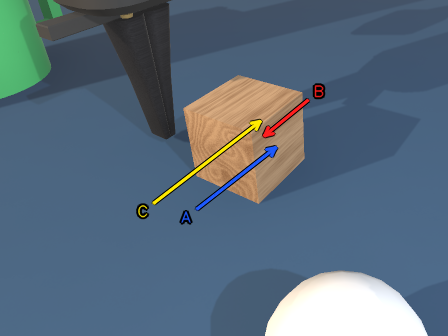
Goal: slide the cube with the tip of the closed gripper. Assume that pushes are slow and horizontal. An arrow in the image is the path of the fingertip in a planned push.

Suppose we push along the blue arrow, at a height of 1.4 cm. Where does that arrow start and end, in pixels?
From [197, 208] to [275, 147]

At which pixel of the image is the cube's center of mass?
[247, 135]

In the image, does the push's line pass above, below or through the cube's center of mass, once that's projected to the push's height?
Below it

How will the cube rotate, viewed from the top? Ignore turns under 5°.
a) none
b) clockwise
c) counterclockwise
c
